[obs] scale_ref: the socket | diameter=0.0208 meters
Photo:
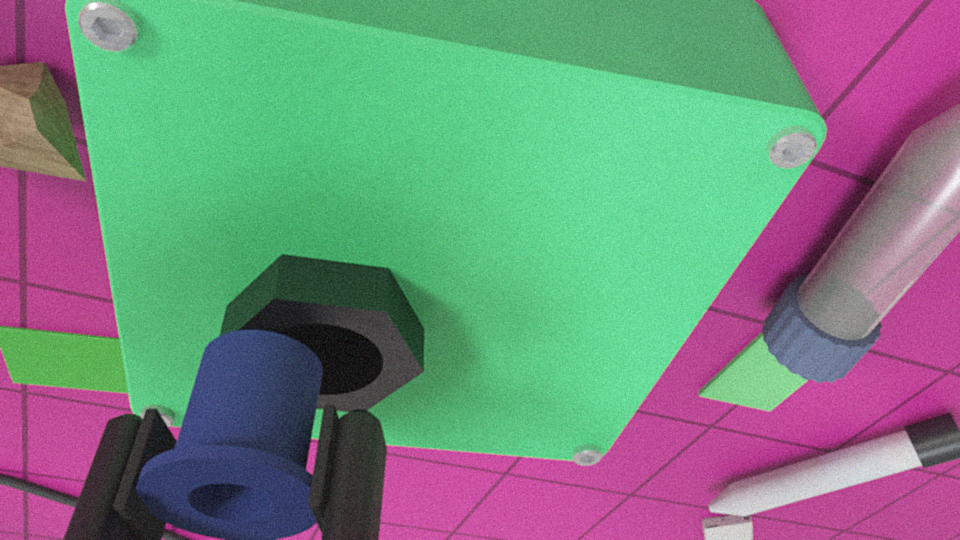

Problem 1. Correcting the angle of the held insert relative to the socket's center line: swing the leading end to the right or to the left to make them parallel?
Left
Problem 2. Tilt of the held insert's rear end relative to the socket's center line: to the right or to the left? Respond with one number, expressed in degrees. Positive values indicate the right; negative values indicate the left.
-2.1
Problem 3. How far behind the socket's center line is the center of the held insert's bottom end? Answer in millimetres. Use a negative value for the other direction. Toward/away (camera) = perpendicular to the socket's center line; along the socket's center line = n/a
-1.1
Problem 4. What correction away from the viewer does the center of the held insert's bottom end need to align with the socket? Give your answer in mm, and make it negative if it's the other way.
1.1
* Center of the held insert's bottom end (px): (263, 366)
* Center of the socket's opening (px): (322, 361)
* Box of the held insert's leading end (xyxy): [202, 329, 322, 398]
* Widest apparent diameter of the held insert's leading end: 121 px
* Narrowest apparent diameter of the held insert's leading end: 66 px
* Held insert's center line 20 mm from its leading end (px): (237, 477)
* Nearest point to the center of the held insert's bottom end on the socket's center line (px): (320, 376)
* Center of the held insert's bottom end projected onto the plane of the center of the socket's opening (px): (266, 350)
